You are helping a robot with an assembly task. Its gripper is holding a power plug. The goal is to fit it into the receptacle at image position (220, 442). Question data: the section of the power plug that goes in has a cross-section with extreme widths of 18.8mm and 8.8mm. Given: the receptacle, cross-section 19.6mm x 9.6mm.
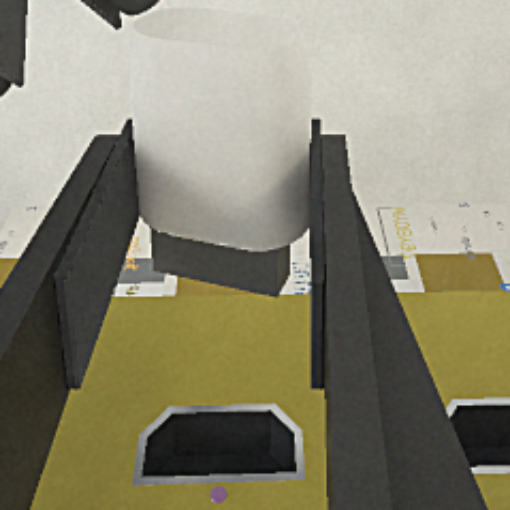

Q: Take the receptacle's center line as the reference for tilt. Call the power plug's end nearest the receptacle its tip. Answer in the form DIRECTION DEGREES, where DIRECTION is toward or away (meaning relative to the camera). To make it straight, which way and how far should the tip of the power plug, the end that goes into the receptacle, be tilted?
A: away 3.1
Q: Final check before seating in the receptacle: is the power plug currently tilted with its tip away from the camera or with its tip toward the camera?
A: It is tilted with its tip 3.1° toward the camera.
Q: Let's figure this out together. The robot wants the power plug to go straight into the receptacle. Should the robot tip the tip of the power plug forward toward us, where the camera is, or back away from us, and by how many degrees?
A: Back away from us, 3.1 degrees.
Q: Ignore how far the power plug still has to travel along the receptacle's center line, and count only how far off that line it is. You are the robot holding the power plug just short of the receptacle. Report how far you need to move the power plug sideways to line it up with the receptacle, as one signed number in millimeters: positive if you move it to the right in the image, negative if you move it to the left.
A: -0.7 mm
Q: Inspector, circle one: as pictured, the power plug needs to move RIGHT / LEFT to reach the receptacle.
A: Left
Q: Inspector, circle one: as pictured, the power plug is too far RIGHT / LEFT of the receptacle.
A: Right
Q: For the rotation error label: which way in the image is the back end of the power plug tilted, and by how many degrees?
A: Left, 1.9°
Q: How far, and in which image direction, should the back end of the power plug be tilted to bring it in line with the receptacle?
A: 1.9° to the right
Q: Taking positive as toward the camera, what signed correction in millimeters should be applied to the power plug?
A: +15.7 mm
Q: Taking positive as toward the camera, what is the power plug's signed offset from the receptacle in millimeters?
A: -15.7 mm
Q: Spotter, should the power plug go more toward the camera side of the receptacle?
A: Yes
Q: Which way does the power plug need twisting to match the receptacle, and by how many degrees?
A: Counterclockwise, 21.4°
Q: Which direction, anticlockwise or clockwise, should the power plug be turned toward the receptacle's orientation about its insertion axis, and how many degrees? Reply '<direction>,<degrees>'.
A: anticlockwise,21.4
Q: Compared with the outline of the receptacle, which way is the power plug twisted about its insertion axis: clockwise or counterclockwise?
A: It's twisted clockwise.
